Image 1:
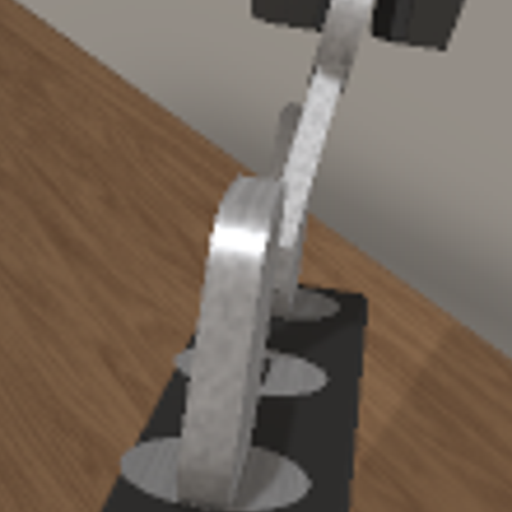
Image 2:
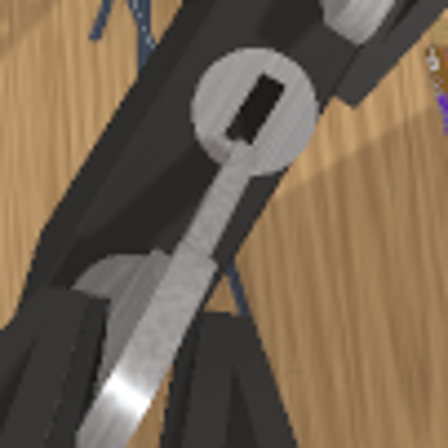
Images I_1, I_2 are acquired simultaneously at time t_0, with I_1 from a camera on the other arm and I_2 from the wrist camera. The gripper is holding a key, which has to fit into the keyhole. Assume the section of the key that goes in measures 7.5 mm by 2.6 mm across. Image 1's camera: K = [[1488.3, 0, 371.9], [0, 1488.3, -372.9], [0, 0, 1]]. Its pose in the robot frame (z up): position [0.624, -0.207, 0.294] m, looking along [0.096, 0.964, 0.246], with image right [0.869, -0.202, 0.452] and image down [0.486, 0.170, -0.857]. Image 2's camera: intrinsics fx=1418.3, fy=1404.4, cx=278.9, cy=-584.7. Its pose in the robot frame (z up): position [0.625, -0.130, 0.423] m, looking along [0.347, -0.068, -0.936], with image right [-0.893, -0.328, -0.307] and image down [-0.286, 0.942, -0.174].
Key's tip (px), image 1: x=264, y=286
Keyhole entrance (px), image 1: x=250, y=369
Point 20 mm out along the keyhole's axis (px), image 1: x=284, y=133
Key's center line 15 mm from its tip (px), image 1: x=314, y=124
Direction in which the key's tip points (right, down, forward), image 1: [-0.28, 0.79, -0.55]
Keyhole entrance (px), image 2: x=254, y=111
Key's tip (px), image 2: x=244, y=152
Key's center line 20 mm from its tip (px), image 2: x=169, y=297
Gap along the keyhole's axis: 6.5 mm
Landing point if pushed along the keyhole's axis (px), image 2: x=245, y=125
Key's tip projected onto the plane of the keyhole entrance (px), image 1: x=253, y=364

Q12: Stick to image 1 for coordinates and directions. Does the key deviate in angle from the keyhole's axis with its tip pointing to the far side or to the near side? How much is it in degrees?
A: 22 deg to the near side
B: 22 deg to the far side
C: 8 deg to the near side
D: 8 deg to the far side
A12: A

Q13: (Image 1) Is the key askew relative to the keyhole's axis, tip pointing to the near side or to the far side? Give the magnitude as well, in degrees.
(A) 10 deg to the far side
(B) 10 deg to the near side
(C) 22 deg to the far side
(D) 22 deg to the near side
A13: D

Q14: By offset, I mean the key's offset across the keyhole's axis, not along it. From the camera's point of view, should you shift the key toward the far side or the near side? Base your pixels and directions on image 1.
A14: The near side

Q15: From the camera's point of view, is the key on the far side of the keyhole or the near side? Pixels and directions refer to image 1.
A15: The far side

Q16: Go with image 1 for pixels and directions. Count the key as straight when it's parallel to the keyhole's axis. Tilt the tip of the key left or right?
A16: Right

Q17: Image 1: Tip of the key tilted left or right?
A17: Left

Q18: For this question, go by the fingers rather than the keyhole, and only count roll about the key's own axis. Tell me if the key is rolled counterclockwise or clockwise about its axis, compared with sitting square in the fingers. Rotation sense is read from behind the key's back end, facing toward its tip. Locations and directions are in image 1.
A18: Clockwise
